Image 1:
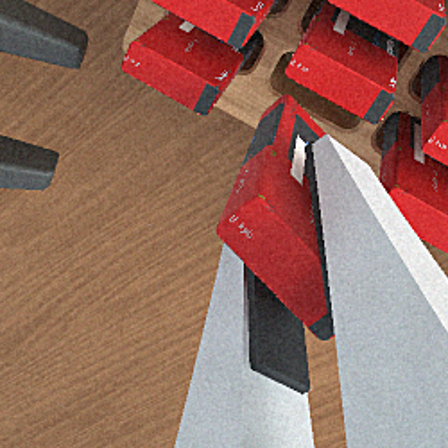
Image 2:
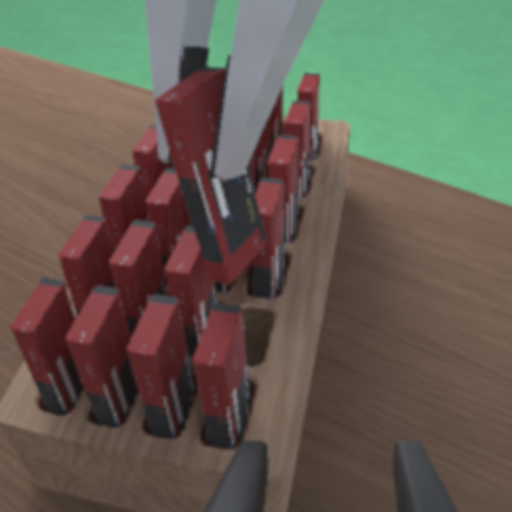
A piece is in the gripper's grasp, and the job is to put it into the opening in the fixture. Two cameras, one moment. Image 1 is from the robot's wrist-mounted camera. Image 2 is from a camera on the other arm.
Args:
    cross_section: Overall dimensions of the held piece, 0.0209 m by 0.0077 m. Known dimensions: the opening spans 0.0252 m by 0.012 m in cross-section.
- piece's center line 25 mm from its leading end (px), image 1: x=301, y=184
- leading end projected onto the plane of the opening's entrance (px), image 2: x=244, y=331
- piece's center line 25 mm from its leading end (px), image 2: x=218, y=185
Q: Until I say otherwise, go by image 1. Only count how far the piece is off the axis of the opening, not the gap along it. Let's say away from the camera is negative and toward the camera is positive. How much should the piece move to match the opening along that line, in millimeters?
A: -2 mm
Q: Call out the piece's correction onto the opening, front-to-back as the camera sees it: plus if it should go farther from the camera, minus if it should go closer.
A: +2 mm
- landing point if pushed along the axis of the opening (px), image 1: x=325, y=87
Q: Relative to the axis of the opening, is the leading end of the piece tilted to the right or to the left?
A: left
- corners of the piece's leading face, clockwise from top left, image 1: x=259, y=115, x=286, y=91, x=355, y=164, x=327, y=187
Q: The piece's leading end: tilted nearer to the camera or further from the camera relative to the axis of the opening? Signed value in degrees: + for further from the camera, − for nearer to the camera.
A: 10
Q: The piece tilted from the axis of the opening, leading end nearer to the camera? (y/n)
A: no
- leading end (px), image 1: x=307, y=140
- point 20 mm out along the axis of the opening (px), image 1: x=306, y=126
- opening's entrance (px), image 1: x=319, y=92
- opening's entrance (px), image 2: x=250, y=333
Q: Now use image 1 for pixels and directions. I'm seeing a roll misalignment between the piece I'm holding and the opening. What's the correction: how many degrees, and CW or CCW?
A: 19° CCW
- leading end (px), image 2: x=239, y=260
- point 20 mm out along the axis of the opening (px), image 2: x=247, y=287
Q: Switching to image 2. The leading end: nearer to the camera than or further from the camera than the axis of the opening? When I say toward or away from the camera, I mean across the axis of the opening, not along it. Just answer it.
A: further
